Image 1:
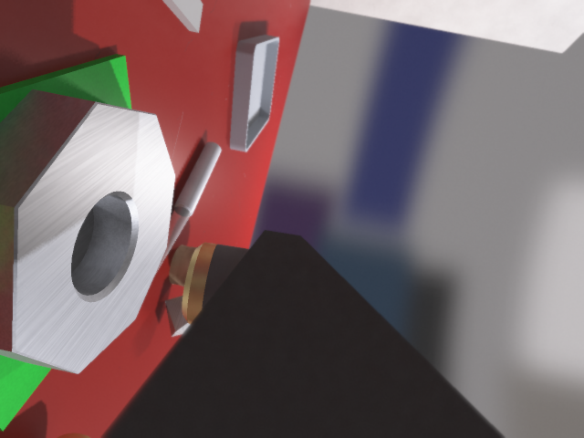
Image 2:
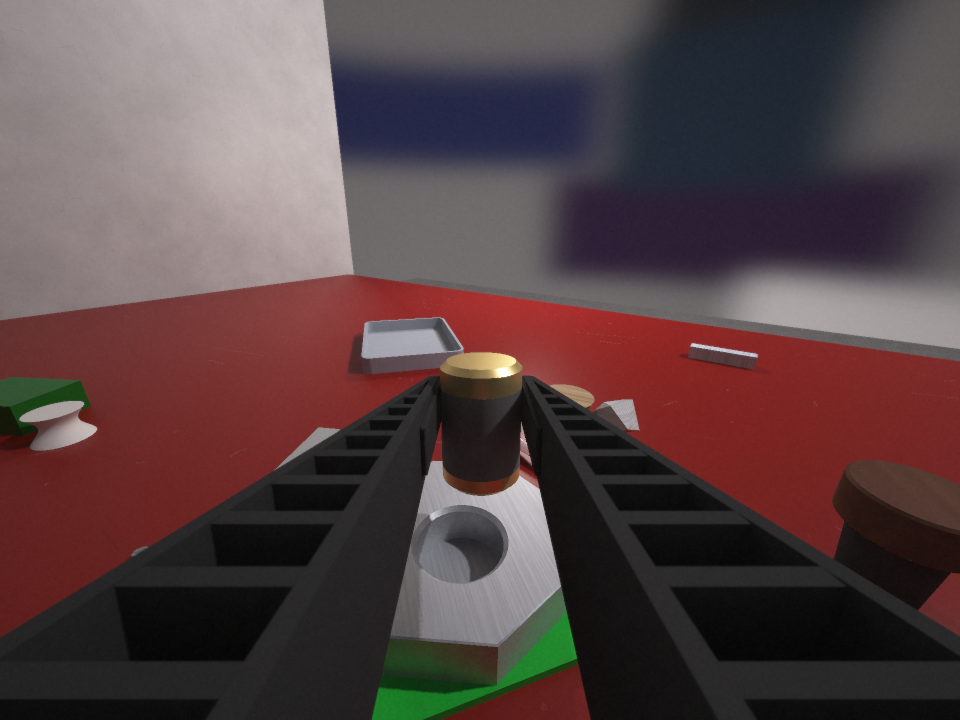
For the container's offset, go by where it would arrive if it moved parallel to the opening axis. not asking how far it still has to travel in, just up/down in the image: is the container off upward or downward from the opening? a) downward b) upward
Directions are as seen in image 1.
a
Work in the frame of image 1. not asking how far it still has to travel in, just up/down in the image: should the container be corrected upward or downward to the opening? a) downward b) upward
b
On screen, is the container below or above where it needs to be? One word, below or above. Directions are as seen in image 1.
below
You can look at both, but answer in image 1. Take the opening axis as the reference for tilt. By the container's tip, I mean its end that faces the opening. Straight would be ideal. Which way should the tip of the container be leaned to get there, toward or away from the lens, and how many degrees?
Away from the lens, 6°
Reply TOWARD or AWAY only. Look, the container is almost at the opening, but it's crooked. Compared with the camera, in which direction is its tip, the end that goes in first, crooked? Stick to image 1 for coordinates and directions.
TOWARD
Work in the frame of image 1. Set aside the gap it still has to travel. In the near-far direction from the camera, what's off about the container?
It's too far from the camera.
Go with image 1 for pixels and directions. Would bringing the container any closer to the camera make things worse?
No
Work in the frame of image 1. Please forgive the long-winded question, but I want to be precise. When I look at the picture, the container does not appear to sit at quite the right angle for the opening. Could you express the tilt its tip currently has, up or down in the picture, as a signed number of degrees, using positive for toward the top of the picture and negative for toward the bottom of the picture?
-4°
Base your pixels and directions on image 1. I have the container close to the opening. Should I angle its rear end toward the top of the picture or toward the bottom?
Bottom
